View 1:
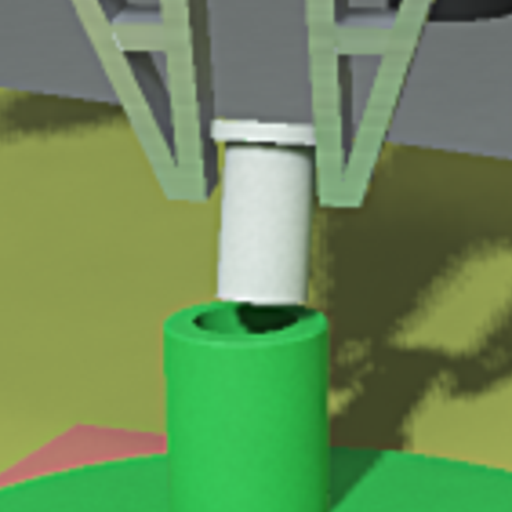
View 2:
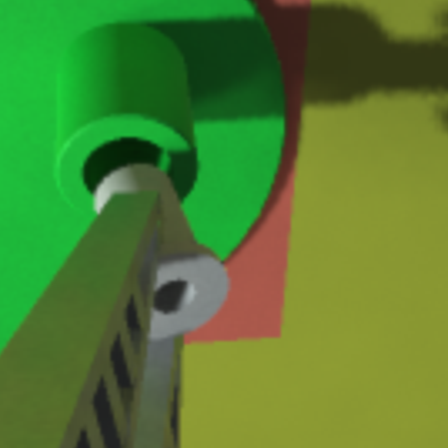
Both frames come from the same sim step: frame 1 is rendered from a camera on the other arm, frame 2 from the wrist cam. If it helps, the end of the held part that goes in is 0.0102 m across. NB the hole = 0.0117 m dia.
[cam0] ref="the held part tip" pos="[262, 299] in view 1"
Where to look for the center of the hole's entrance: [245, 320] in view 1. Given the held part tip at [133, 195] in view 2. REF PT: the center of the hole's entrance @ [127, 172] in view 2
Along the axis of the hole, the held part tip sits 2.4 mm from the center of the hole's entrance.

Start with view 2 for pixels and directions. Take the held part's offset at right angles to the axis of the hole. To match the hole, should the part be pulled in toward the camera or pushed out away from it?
Pulled in
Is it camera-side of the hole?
No.
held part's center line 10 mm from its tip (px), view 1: [267, 209]
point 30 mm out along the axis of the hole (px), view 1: [240, 51]
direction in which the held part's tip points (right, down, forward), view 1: [-0.06, 0.99, 0.08]
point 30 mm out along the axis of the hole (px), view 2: [137, 342]
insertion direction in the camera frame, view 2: [-0.19, -0.57, 0.80]
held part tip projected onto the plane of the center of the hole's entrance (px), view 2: [132, 183]
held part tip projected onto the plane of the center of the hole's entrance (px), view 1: [262, 320]
